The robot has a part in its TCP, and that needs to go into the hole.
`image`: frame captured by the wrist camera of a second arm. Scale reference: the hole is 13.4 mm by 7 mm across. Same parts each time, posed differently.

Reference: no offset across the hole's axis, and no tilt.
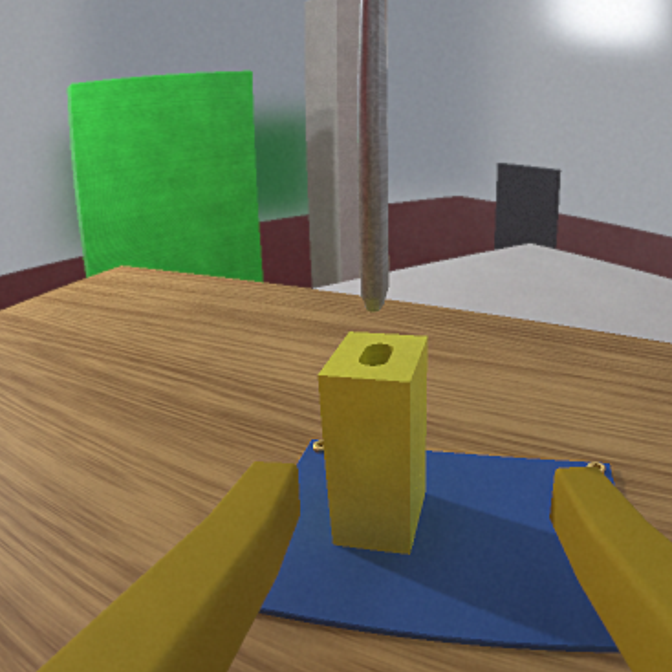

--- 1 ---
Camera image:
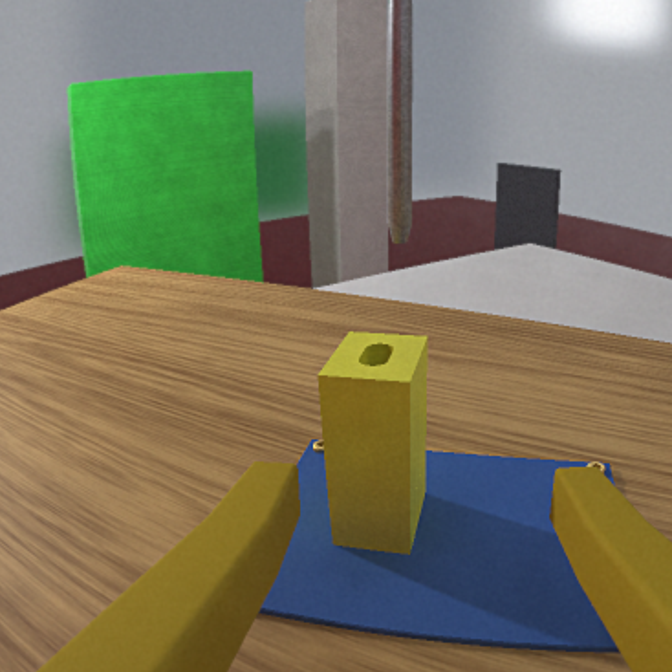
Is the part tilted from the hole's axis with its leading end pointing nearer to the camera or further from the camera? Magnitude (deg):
4.0 degrees nearer
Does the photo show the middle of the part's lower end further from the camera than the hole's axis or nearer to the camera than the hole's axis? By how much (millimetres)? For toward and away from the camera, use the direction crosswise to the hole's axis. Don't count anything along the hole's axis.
1 mm nearer
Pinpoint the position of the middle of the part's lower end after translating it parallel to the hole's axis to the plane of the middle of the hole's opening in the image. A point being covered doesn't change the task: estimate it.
[399, 355]

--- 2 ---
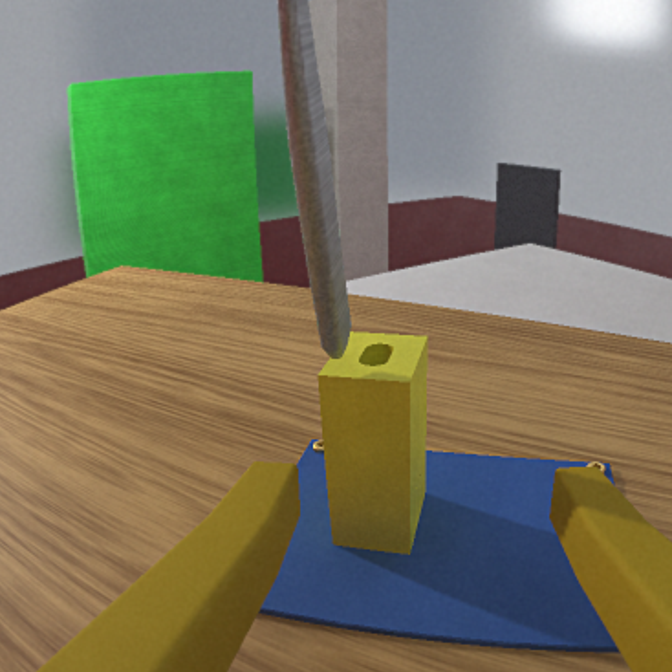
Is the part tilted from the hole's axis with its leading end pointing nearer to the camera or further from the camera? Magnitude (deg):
14.0 degrees further
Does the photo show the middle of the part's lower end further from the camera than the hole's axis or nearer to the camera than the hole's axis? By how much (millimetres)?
7 mm nearer
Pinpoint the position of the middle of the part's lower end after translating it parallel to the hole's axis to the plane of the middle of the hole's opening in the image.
[339, 367]

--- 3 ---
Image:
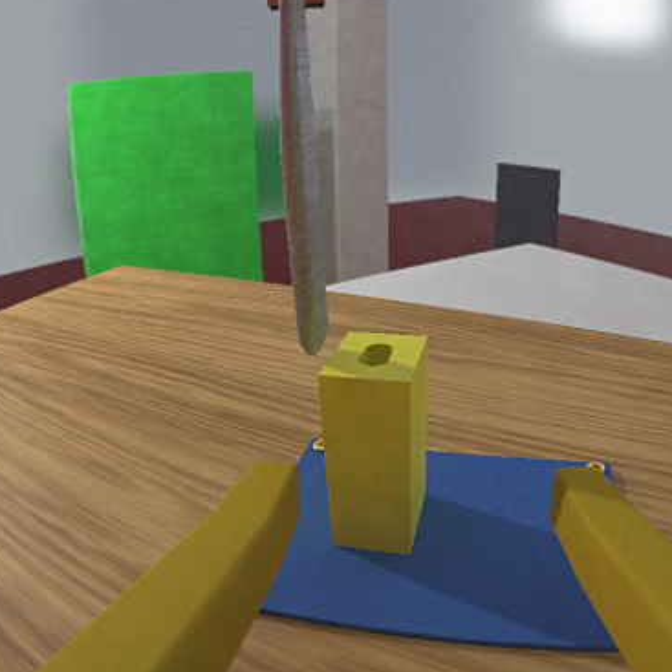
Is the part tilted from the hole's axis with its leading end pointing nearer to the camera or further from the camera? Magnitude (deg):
9.3 degrees further
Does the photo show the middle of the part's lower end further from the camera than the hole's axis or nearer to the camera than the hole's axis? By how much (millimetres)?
4 mm further
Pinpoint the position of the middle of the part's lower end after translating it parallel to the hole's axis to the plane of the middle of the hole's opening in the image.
[315, 350]

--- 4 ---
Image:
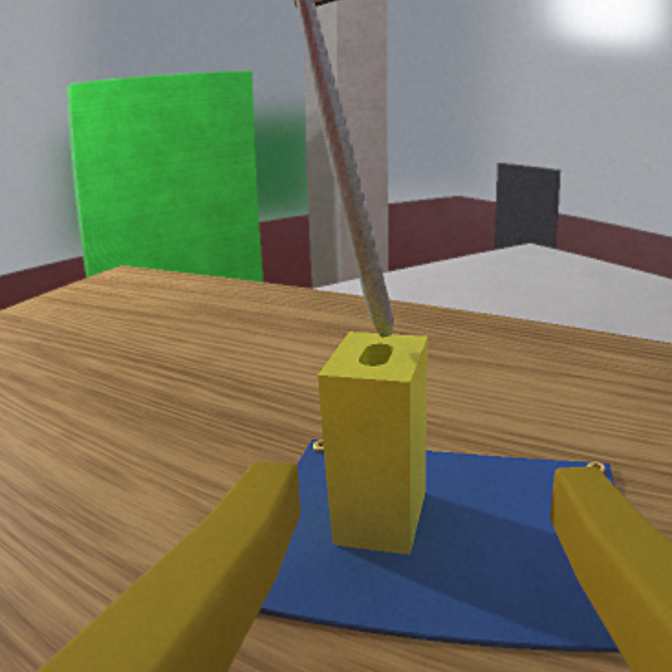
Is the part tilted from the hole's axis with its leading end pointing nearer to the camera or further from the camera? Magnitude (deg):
0.2 degrees further
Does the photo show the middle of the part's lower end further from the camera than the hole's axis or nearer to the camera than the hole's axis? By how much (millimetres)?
2 mm further
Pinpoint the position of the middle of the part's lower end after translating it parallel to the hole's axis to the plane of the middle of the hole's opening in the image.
[385, 350]

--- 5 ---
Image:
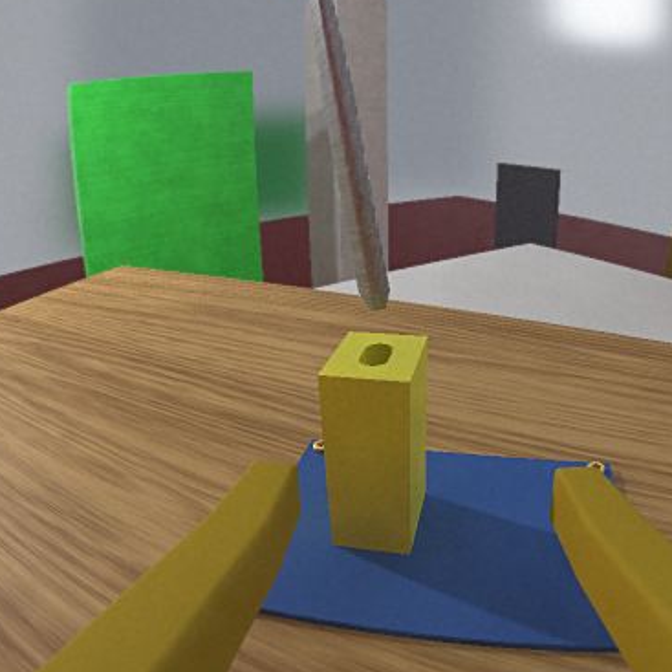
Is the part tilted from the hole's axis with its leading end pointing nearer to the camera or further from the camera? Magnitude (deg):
7.6 degrees nearer
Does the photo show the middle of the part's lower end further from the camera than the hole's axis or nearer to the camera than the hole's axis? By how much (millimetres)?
0 mm
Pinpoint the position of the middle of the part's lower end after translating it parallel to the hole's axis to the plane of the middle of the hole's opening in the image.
[378, 354]

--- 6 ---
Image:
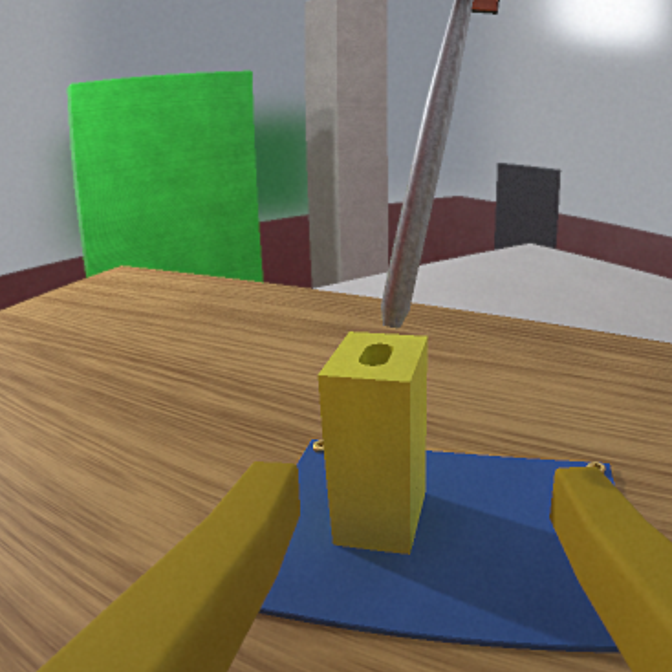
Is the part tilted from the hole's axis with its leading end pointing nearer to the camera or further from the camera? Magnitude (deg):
17.0 degrees nearer
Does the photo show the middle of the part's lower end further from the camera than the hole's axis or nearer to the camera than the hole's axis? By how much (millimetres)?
12 mm nearer
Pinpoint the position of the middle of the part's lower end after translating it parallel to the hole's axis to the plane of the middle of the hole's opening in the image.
[392, 375]

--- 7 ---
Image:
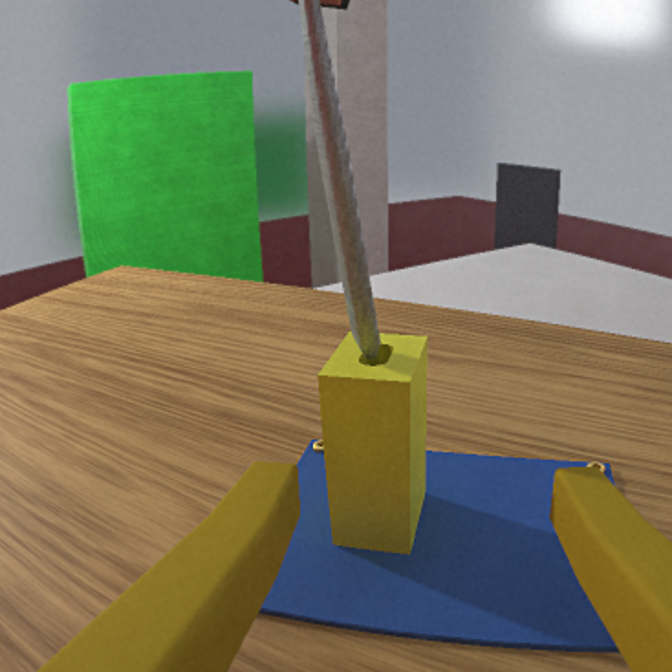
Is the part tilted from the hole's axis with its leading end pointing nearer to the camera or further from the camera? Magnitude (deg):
6.2 degrees further
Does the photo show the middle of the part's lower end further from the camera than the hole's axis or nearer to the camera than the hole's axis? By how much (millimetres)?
0 mm
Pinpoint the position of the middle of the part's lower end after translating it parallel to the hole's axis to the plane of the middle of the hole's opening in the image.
[368, 353]
